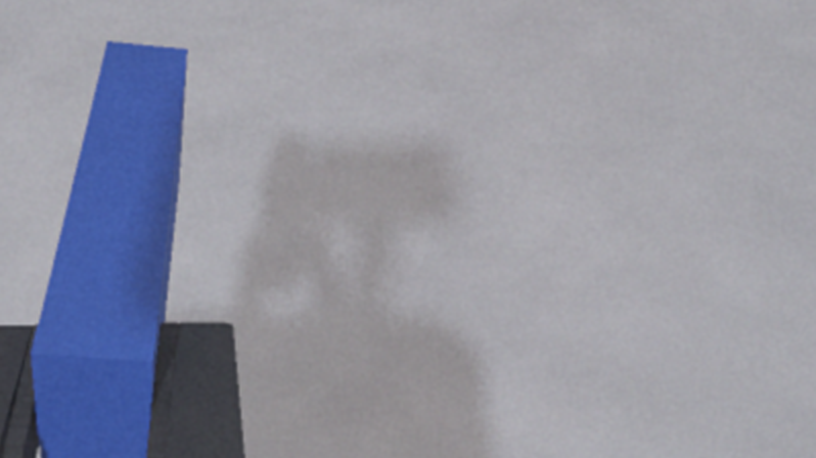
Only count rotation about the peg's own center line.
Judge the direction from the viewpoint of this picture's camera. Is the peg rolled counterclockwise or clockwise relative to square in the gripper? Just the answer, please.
clockwise
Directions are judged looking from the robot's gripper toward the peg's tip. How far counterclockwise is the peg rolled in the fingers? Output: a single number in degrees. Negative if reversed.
-7.6
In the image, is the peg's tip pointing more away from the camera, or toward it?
away
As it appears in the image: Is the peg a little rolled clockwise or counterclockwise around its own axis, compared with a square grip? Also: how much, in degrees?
clockwise, 7.6°
